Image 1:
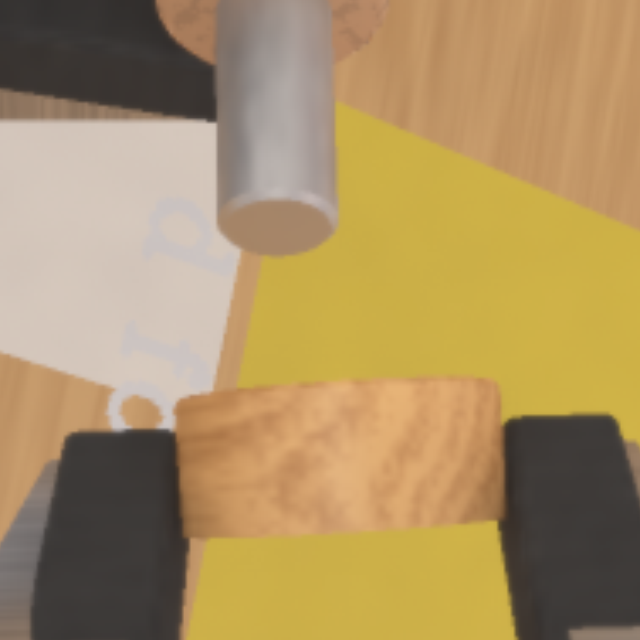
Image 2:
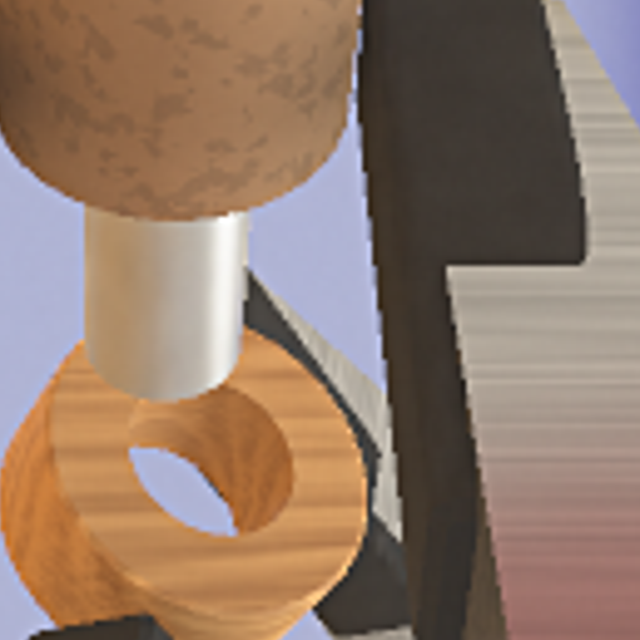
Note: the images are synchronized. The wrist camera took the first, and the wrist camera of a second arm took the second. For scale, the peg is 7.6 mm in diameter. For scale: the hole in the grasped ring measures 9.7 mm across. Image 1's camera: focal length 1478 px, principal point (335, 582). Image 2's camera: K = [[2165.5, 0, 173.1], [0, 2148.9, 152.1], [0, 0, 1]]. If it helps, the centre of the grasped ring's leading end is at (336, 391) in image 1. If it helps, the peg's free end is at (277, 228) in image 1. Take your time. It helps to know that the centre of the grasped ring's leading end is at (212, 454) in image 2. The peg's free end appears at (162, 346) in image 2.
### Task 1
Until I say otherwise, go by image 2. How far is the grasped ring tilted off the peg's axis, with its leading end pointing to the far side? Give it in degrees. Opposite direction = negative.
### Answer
-5
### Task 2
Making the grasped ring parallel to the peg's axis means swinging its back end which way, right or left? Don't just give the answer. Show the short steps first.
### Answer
Leading end at (212, 454)
10 mm back along its center line: (142, 539)
If it were straight, that would be at (205, 562)
The difference has a component of 63.9 px left
At about 17.66 px/mm, that's 63.9 / 17.66 = 3.6 mm
Its back end leans asin(3.6 / 10) = 21° that way, so its leading end points right
=> Right
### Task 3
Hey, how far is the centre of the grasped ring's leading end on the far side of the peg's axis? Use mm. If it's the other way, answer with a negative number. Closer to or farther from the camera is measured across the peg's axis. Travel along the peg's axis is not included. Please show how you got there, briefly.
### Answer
Image 2: leading end at (212, 454), peg at (162, 346)
Image 1: leading end at (336, 391), peg at (277, 228)
Let g be the gap along the axis, d the offset away from image 2's camera, and s the offset to the right in image 2
s ≈ 2.8 mm
In image 2 it looks 5.7 mm out along the axis: 0.65 g - 0.76 d + 0.02 s = 5.7
In image 1 it looks 9.2 mm out along the axis: 0.86 g + 0.06 d - 0.52 s = 9.2
Solving: g = 12.2 mm, d = 3.0 mm
=> 3.0
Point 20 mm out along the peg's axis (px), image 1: (283, 534)
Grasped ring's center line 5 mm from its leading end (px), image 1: (342, 477)
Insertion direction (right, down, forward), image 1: [-0.03, -0.95, 0.31]
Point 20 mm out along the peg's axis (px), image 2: (154, 581)
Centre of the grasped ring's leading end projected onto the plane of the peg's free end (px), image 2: (221, 304)
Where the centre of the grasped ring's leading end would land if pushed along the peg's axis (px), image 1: (330, 206)
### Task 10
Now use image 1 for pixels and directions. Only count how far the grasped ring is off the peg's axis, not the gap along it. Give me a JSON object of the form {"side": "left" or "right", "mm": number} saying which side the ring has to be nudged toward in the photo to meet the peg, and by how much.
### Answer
{"side": "left", "mm": 3.3}
